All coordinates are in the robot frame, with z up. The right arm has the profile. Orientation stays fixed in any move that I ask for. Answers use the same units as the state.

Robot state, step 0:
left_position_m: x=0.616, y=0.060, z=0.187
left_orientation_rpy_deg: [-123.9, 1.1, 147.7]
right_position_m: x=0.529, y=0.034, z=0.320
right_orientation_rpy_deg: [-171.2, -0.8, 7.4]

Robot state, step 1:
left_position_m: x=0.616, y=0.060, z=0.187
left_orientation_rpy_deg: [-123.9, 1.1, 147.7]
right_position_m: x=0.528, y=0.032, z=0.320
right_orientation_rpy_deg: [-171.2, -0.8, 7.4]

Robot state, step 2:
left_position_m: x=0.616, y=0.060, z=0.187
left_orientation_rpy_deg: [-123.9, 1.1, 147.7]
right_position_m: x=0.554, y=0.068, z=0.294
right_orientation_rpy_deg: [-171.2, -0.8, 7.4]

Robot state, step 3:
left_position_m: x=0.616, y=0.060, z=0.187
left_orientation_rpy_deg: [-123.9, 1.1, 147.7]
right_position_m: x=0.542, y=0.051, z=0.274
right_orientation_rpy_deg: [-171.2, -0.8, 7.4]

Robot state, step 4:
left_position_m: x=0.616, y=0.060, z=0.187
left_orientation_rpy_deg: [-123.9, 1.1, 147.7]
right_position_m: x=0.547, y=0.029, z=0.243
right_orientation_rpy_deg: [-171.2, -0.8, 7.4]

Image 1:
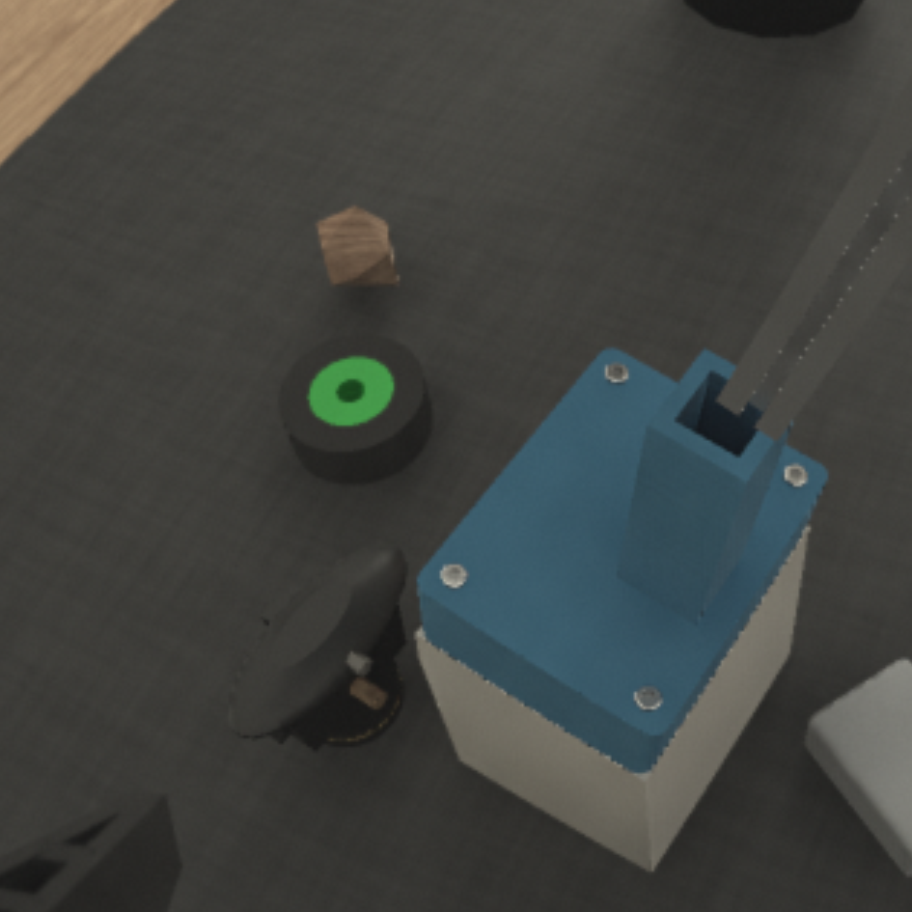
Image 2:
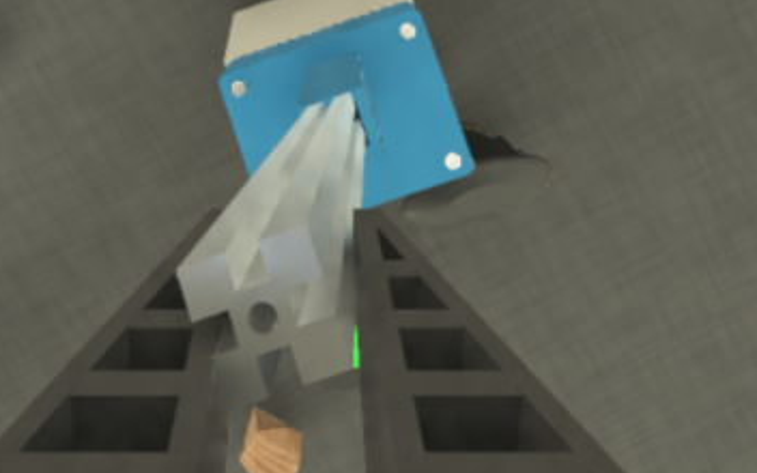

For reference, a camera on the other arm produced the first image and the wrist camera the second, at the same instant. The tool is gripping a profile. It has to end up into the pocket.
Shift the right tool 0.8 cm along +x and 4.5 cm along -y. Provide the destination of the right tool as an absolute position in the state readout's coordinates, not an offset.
x=0.555, y=-0.016, z=0.243
